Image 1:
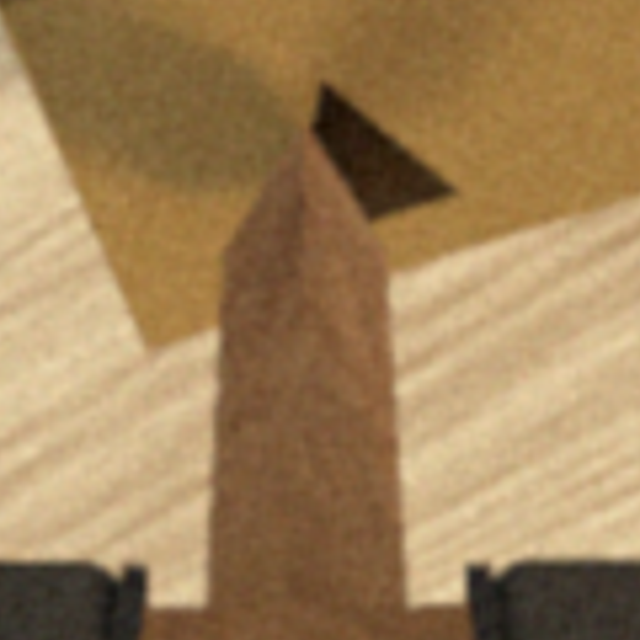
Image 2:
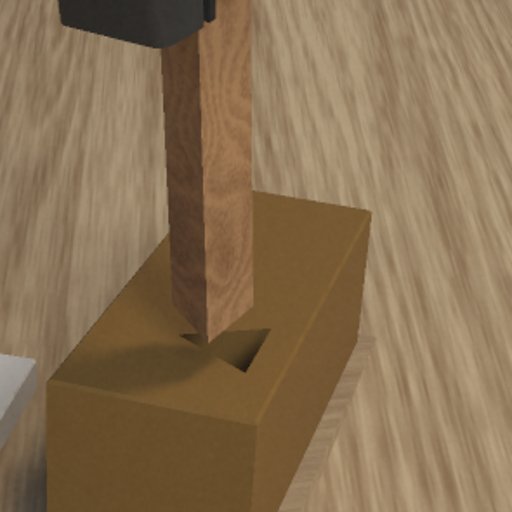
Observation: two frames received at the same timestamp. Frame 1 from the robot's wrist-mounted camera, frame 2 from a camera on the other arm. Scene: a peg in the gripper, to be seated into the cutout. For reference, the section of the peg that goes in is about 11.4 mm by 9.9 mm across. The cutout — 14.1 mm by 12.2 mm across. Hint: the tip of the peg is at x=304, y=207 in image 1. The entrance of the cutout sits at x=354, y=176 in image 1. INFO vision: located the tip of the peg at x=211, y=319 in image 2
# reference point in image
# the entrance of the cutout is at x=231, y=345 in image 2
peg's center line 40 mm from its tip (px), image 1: x=306, y=584
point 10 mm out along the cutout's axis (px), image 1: x=372, y=252
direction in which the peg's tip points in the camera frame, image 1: [-0.01, -0.65, 0.76]
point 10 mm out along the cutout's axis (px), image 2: x=235, y=282
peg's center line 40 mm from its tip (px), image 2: x=203, y=47
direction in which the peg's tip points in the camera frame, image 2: [0.00, 0.81, 0.58]
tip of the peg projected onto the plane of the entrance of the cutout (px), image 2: x=209, y=353
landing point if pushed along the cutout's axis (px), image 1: x=296, y=166
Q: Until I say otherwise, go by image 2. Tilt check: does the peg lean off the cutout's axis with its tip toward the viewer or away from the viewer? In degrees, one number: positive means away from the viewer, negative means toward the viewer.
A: 4.4
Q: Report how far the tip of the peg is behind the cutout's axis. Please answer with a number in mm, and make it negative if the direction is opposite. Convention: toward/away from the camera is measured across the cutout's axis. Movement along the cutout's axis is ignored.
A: -3.0
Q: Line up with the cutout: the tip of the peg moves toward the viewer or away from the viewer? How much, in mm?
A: away, 3.0 mm
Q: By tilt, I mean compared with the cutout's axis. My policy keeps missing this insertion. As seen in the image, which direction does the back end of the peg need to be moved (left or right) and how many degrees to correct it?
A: Right, 4.0 degrees
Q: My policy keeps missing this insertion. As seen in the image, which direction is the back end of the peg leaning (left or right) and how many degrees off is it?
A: Left, 4.0 degrees
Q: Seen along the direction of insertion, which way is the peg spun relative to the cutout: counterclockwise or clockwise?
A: It's spun clockwise.
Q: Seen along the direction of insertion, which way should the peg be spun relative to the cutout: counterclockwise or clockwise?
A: It should be spun counterclockwise.
